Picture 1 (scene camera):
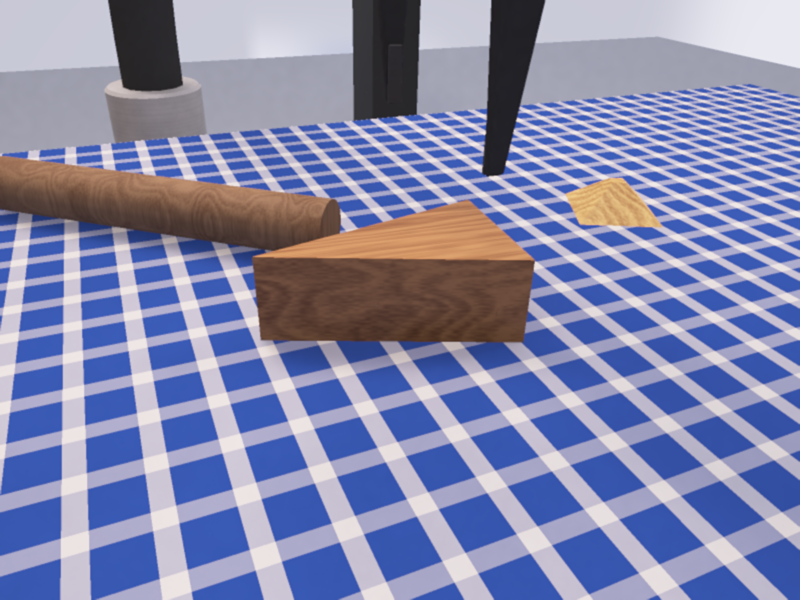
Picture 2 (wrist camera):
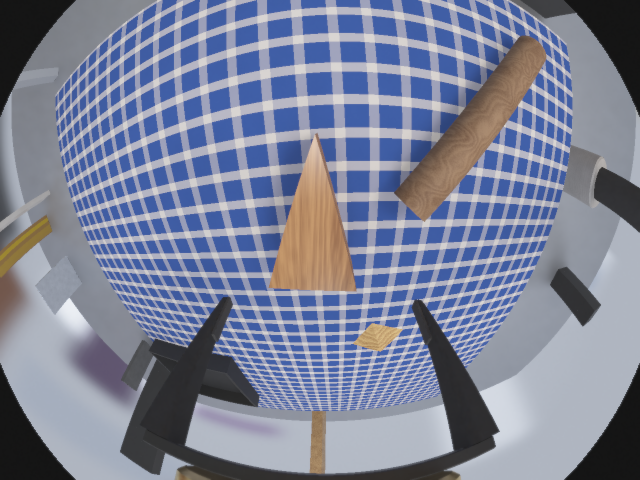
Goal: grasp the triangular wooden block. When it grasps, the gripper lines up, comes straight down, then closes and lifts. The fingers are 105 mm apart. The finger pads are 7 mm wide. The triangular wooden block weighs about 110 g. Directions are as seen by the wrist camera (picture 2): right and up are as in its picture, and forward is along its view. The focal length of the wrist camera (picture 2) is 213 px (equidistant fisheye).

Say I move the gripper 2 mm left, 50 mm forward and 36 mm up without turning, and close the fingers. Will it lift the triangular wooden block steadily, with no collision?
Yes.
